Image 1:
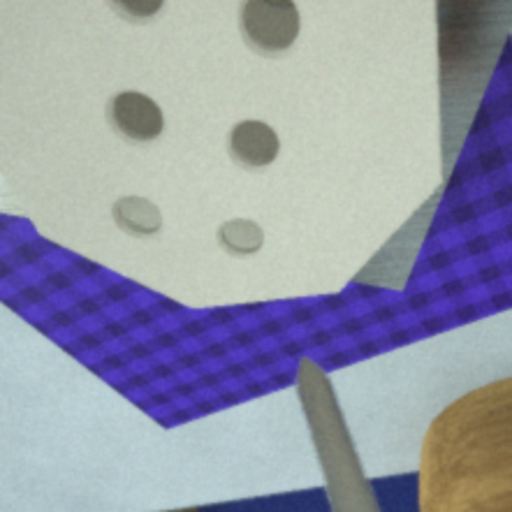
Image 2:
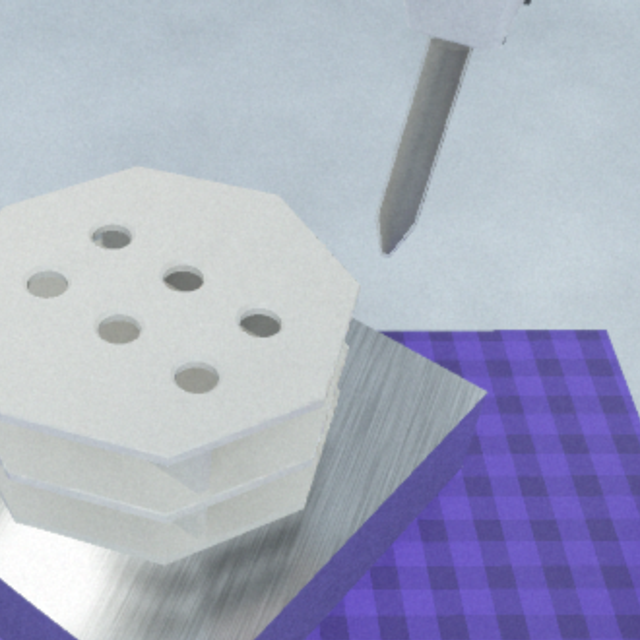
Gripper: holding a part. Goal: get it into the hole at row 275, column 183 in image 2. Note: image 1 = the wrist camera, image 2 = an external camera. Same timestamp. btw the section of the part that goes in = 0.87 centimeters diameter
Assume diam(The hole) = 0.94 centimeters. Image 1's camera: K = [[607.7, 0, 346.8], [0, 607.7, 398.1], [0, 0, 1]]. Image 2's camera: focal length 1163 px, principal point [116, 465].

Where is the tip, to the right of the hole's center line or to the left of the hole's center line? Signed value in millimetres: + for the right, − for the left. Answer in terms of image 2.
42.9

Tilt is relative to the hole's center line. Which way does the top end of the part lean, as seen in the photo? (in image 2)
Right

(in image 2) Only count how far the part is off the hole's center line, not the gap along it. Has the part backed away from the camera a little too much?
No

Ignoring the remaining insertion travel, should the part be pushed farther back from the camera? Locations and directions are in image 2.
Yes.

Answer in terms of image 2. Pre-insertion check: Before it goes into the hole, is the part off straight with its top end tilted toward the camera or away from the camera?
Its top end is tilted 16° away from the camera.
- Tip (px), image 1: [304, 359]
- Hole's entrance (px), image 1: [255, 146]
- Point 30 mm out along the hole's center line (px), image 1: [235, 242]
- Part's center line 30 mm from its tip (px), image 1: [341, 466]
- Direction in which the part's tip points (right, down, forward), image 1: [-0.29, -0.76, 0.59]
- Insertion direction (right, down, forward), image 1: [0.01, -0.78, 0.63]
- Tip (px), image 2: [385, 255]
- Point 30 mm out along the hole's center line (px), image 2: [188, 166]
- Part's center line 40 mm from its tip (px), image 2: [443, 65]
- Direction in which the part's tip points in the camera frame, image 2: [-0.14, 0.80, 0.58]
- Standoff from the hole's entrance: 16.5 mm
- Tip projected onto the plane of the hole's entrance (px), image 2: [372, 313]
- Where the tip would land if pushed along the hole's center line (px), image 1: [307, 310]

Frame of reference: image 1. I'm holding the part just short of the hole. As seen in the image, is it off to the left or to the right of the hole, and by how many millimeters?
To the right, 15.4 mm

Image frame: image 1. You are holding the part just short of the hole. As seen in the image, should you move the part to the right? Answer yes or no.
No

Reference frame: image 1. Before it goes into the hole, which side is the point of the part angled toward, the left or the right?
It's angled toward the left.
